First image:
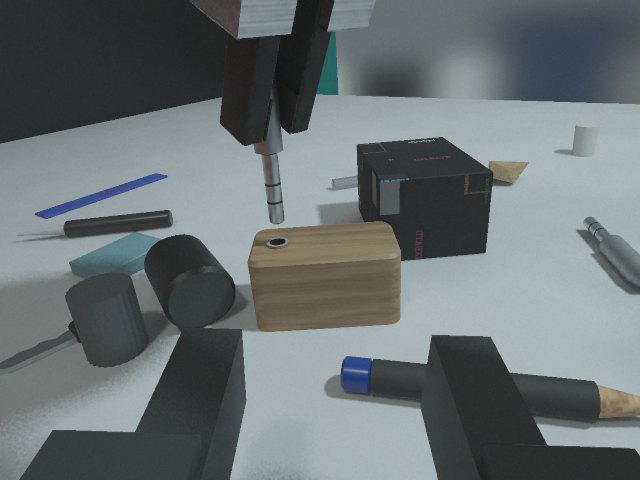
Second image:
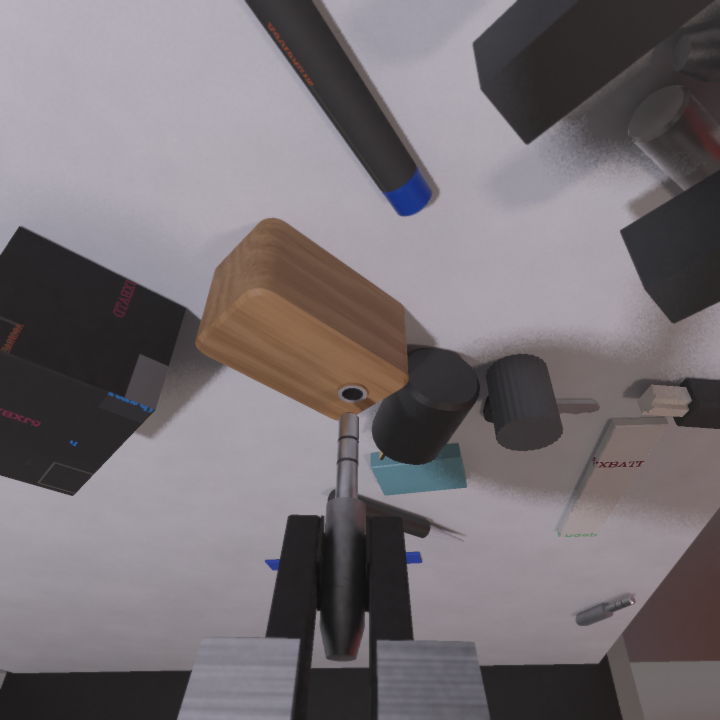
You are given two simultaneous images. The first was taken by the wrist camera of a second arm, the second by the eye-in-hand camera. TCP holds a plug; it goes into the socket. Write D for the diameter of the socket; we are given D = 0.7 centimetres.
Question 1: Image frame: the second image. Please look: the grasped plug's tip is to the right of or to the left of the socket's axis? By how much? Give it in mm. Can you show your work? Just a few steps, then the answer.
Tip at (349, 416), socket at (352, 394)
Gap along the axis ≈ 8.6 mm
Pushed straight in, it lands at (349, 393)
Its miss has a component of 2.7 px to the left
Scale that way ≈ 3.08 px/mm
Offset = 2.7 / 3.08 = 0.9 mm
=> left, 0.9 mm
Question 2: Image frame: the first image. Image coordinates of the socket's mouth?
(277, 241)
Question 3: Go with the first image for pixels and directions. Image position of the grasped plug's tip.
(277, 222)
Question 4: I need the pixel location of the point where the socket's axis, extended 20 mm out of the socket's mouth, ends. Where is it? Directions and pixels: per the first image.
(272, 197)
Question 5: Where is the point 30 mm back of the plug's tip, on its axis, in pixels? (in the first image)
(268, 150)
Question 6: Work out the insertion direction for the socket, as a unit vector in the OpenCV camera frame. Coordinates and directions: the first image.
[0.07, 0.90, 0.43]
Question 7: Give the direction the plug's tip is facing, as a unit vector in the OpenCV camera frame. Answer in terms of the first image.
[0.07, 0.90, 0.43]
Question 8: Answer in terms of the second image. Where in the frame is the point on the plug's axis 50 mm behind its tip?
(343, 579)
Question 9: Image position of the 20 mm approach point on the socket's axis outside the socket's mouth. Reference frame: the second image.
(350, 448)
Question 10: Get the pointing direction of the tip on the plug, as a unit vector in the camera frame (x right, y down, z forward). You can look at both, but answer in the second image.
[0.02, -0.77, 0.64]
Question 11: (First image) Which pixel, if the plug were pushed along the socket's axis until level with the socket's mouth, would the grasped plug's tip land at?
(279, 241)
